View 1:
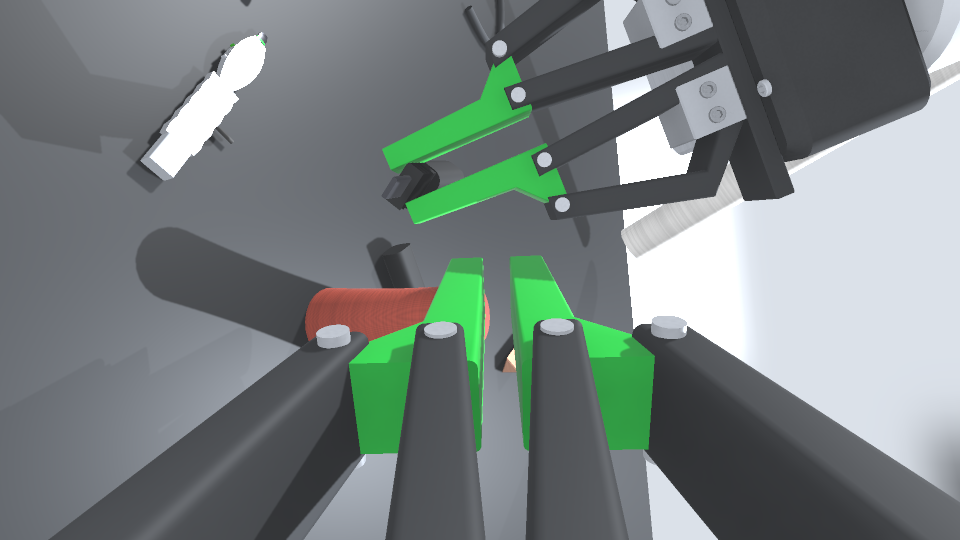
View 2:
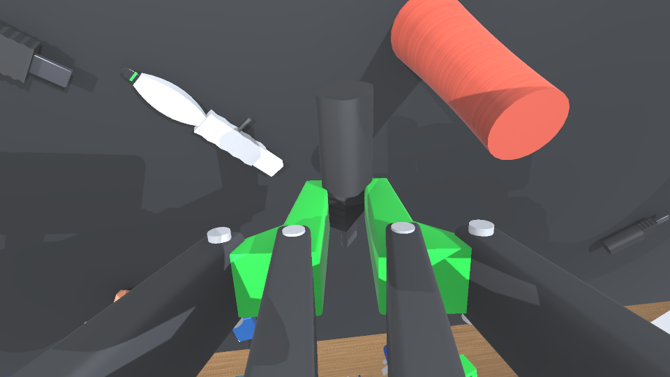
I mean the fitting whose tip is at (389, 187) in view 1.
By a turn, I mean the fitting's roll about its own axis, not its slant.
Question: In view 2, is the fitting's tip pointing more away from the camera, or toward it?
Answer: away
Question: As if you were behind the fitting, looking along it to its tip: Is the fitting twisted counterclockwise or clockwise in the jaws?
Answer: clockwise
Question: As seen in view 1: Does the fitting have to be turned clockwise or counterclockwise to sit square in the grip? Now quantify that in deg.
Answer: clockwise, 30°
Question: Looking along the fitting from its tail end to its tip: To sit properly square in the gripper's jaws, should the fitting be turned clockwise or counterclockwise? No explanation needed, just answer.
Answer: counterclockwise
